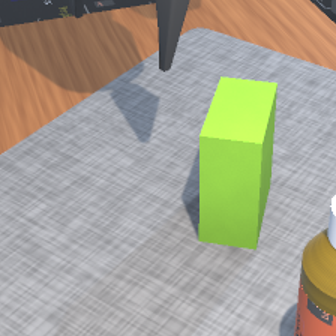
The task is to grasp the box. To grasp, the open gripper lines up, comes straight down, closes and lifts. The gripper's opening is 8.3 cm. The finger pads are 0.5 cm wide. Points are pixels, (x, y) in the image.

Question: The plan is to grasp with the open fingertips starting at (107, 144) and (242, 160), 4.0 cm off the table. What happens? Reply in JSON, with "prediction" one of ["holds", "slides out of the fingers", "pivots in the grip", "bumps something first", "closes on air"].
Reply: {"prediction": "bumps something first"}
